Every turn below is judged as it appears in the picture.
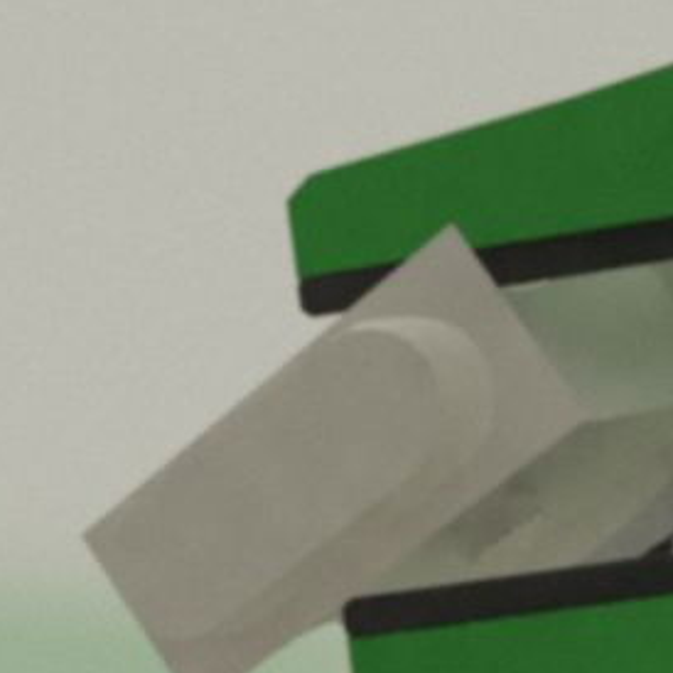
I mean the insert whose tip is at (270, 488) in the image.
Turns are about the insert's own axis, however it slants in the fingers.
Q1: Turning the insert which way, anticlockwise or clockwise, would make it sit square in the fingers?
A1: clockwise
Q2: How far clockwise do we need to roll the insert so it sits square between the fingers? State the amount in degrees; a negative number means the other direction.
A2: 28
